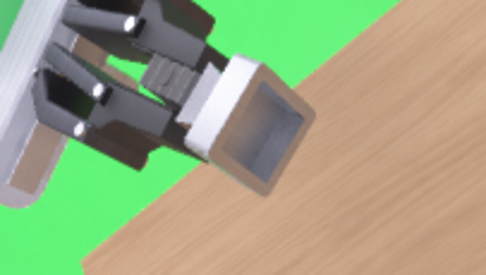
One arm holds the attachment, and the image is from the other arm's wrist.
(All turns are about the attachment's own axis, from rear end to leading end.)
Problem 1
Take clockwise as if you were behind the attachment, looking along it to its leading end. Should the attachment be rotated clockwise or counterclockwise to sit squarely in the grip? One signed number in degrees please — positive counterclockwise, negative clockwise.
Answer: -4.4
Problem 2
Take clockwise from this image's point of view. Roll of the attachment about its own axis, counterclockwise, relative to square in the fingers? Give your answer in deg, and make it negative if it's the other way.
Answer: -4.4
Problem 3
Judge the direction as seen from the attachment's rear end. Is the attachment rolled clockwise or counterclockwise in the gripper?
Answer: Counterclockwise
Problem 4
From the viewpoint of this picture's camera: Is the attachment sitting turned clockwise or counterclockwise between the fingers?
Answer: Clockwise
